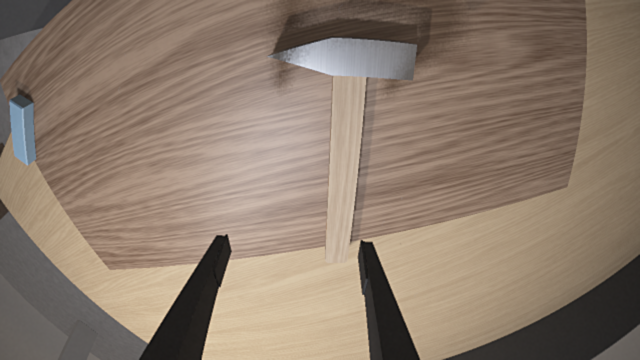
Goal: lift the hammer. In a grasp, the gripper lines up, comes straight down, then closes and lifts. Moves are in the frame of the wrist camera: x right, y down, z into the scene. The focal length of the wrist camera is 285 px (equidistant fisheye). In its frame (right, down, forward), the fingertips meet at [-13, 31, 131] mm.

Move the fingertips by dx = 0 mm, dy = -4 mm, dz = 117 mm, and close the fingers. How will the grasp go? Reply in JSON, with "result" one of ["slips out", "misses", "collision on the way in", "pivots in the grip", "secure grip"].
{"result": "collision on the way in"}

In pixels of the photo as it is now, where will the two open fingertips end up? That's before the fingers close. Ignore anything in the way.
[270, 209] and [340, 212]

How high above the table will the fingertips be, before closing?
7 mm
